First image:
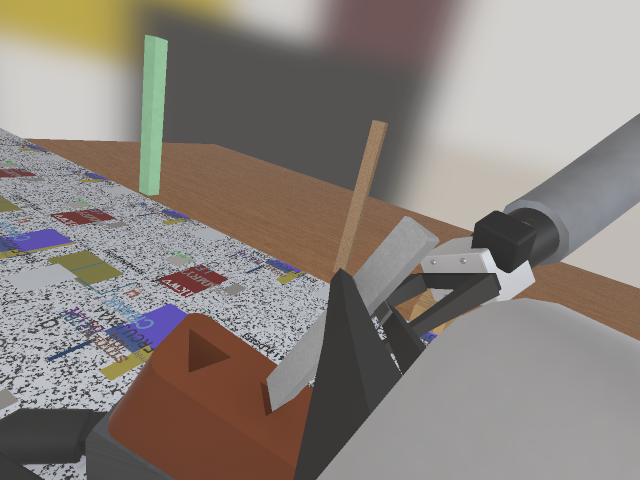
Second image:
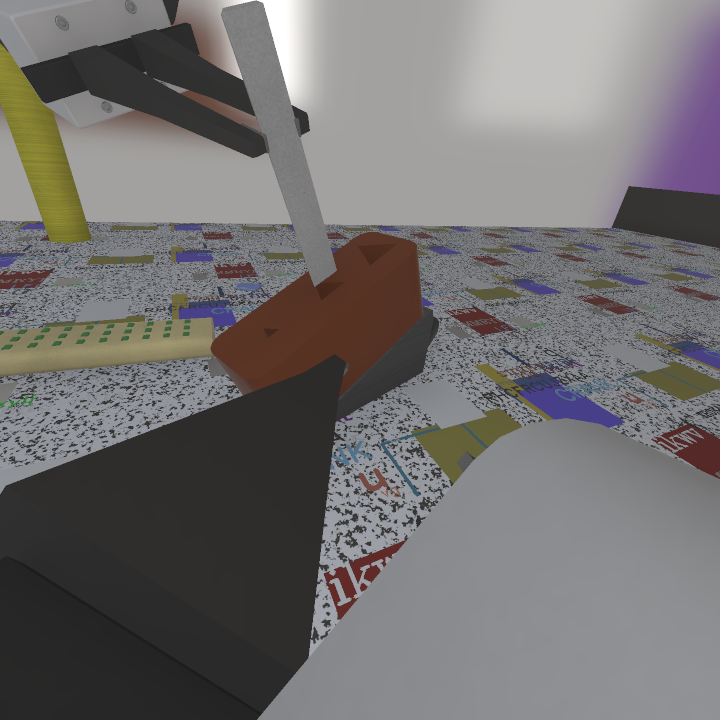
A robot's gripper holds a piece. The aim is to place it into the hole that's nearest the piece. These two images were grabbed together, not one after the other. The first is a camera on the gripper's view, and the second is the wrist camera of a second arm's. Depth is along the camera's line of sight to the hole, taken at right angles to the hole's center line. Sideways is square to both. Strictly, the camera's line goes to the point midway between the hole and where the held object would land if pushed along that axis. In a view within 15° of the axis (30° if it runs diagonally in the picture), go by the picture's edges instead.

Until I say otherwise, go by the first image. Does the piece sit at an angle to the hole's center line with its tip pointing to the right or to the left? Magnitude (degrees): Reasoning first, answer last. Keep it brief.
Tip at (276, 396)
50 mm back along its center line: (341, 324)
If it were straight, that would be at (343, 325)
The difference has a component of 2.1 px to the left
At about 2.53 px/mm, that's 2.1 / 2.53 = 0.8 mm
Its rear end leans asin(0.8 / 50) = 1° that way, so its tip points to the right
=> 1 degree right
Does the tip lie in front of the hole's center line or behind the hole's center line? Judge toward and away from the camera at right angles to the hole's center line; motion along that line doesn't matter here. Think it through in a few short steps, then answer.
The first image: tip at (276, 396), hole at (272, 399)
The second image: tip at (320, 277), hole at (326, 288)
Let g be the gap along the axis, d the offset away from the first image's camera, and s the offset to the right in the first image
s ≈ 0.8 mm
In the first image it looks 2.2 mm out along the axis: 0.72 g + 0.69 d = 2.2
In the second image it looks 6.1 mm out along the axis: 0.84 g - 0.52 d - 0.14 s = 6.1
Solving: g = 5.7 mm, d = -2.8 mm
=> In front
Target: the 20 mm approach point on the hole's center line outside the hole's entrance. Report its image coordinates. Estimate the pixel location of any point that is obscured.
(295, 373)
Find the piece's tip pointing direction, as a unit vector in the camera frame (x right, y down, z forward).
[-0.57, 0.74, 0.36]
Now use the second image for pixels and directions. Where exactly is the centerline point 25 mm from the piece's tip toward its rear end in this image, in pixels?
(305, 232)
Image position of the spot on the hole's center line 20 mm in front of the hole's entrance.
(315, 254)
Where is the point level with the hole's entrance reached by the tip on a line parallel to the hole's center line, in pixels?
(323, 286)
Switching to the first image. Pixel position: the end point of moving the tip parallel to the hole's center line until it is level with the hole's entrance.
(270, 404)
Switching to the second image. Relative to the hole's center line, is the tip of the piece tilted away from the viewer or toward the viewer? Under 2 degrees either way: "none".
none
